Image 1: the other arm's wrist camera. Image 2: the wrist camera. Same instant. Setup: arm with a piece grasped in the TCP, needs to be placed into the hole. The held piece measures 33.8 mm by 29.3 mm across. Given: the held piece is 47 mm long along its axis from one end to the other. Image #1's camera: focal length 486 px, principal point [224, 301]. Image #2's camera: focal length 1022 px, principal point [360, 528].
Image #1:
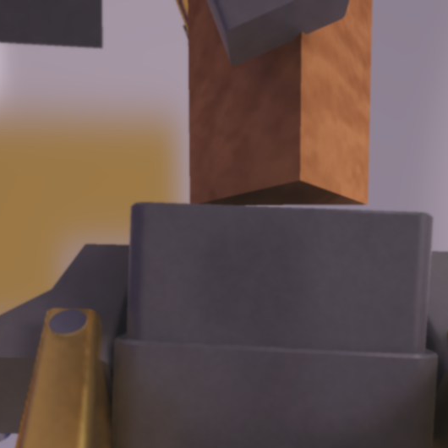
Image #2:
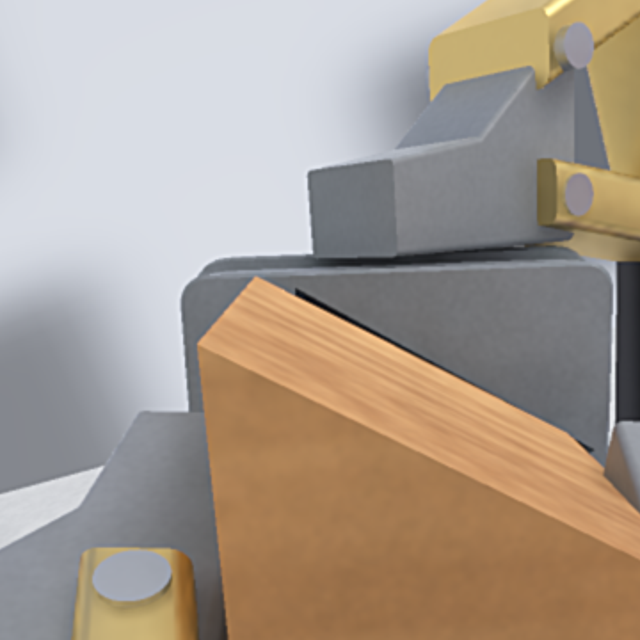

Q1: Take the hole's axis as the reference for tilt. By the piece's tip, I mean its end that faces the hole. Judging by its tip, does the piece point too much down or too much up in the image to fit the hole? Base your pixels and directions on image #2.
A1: up
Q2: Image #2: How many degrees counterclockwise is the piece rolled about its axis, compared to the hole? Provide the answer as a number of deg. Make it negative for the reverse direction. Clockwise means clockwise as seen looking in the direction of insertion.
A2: 1
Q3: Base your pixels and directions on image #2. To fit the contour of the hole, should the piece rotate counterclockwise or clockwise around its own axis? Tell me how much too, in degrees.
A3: Clockwise, 1°
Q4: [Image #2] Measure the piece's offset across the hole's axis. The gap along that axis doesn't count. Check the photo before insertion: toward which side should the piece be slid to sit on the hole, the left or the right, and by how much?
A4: The right, 3.2 mm
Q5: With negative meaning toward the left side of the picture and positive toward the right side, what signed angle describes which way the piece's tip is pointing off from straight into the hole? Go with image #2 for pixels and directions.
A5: -2°
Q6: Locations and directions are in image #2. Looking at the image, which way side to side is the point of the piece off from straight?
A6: Left
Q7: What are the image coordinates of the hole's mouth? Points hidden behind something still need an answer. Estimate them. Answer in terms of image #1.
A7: [271, 225]
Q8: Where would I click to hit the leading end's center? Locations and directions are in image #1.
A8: [284, 198]
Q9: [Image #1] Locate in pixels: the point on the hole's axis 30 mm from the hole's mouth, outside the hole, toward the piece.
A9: [280, 39]
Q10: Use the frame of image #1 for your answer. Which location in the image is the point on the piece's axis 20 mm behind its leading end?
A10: [284, 77]
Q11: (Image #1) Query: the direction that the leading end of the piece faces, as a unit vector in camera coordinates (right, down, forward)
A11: [0.00, 1.00, 0.09]
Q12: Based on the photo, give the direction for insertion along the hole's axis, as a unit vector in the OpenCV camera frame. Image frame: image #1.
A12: [-0.04, 1.00, 0.05]
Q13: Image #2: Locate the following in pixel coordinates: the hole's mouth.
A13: [400, 456]
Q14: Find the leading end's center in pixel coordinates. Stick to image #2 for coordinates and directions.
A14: [370, 446]
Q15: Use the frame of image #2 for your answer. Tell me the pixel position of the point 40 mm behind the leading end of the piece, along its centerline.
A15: [399, 596]
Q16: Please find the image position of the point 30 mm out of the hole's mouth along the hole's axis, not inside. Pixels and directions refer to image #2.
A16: [413, 535]
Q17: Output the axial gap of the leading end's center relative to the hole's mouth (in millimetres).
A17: 5.0 mm
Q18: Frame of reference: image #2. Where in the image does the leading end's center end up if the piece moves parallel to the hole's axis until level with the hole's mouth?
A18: [370, 437]
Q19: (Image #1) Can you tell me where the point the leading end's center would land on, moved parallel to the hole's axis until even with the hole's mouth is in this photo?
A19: [282, 228]
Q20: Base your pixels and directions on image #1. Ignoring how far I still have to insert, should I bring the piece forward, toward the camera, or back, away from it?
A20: I should bring it forward.
